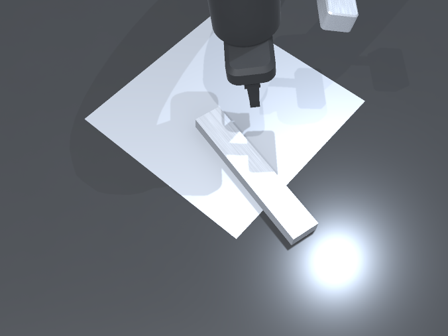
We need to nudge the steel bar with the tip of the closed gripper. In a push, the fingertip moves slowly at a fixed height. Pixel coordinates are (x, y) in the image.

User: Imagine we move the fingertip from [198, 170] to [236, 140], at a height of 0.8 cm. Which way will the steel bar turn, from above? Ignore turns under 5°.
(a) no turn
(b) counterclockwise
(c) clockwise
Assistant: c
